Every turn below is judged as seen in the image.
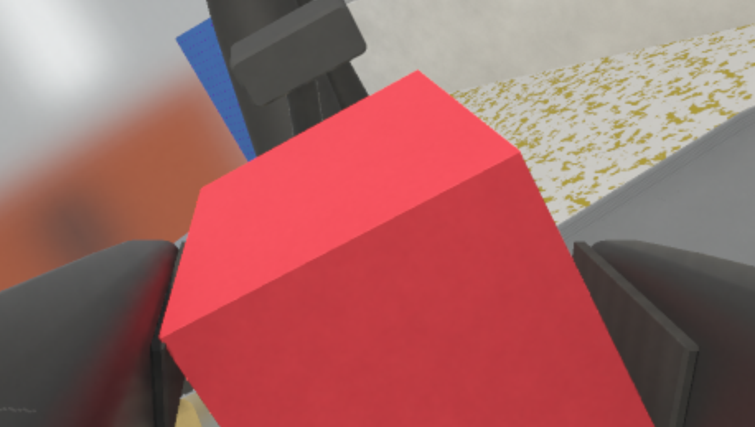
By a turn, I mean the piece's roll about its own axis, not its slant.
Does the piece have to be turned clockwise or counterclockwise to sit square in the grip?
Clockwise
